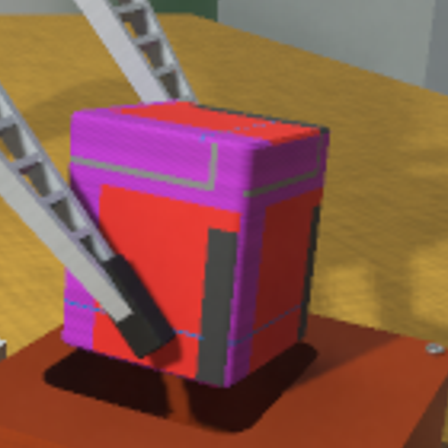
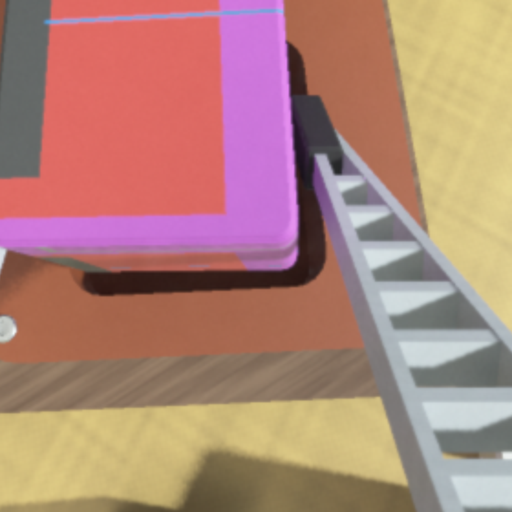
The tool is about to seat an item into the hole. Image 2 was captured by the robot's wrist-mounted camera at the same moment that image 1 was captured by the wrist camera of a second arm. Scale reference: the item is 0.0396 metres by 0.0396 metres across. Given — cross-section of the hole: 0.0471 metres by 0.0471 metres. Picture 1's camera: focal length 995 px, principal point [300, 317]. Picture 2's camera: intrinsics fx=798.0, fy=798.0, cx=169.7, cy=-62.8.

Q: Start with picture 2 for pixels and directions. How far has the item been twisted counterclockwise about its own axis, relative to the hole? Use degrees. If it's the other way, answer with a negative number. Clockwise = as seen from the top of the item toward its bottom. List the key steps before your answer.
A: Across its bottom, its midline runs from [83, 158] to [285, 152]
Matched to the hole, that would run from [83, 162] to [285, 148]
So it's rolled about 2° clockwise
Final answer: -2
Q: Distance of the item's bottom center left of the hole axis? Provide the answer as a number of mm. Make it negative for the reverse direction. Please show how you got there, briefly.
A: Bottom at [182, 155], hole at [191, 157]
Gap along the axis ≈ 4.8 mm
Pushed straight in, it lands at [183, 160]
Its miss has a component of 8.3 px left
Scale that way ≈ 5.22 px/mm
Offset = 8.3 / 5.22 = 1.6 mm
Final answer: 1.6
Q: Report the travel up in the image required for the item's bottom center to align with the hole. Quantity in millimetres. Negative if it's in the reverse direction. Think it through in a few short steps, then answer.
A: Bottom at [182, 155], hole at [191, 157]
Gap along the axis ≈ 4.8 mm
Pushed straight in, it lands at [183, 160]
Its miss has a component of 3.0 px down in the image
Scale that way ≈ 5.31 px/mm
Offset = 3.0 / 5.31 = 0.6 mm
Final answer: 0.6
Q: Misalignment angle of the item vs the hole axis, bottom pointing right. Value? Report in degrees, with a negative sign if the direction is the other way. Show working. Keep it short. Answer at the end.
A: Bottom at [182, 155]
30 mm back along its center line: [158, 117]
If it were straight, that would be at [176, 114]
The difference has a component of 18.5 px left
At about 6.54 px/mm, that's 18.5 / 6.54 = 2.8 mm
Its top leans asin(2.8 / 30) = 5° that way, so its bottom points right
Final answer: 5
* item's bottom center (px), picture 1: [189, 340]
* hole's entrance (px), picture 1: [187, 363]
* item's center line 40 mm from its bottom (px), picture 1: [204, 157]
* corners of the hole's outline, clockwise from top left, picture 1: [29, 380], [146, 303], [326, 347], [239, 440]
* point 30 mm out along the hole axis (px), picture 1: [192, 232]
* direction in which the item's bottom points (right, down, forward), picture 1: [-0.11, 0.94, 0.32]
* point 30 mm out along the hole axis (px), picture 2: [187, 118]
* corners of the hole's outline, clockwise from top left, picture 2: [71, 47], [300, 35], [331, 285], [67, 297]
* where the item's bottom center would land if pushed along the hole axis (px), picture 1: [188, 359]
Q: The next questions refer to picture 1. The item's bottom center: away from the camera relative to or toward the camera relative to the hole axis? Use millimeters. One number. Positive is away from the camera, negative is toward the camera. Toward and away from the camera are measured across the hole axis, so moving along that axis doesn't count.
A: 1.7
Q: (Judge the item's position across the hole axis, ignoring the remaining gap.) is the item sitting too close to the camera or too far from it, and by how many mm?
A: too far from the camera, 1.7 mm
